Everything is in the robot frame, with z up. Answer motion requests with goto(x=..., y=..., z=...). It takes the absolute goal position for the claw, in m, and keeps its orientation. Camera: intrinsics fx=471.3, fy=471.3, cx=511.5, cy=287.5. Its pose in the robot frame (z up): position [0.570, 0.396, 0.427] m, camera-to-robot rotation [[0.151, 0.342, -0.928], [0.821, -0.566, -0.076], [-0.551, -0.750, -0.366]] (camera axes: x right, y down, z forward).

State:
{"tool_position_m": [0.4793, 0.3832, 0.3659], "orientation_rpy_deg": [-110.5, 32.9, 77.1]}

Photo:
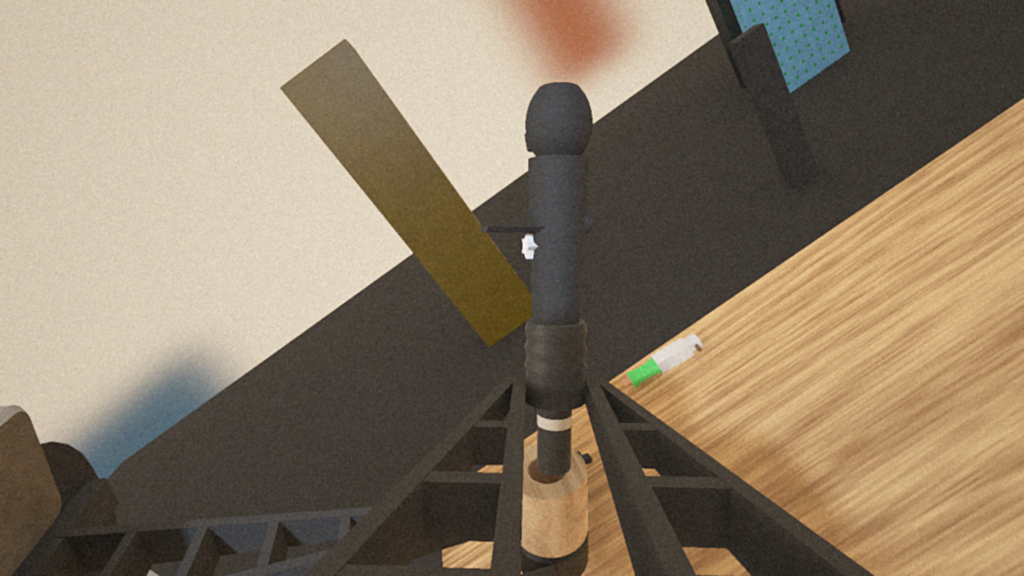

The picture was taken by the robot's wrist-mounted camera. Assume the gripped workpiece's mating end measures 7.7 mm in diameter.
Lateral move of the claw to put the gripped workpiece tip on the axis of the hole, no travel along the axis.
goto(x=0.4779, y=0.3820, z=0.3666)
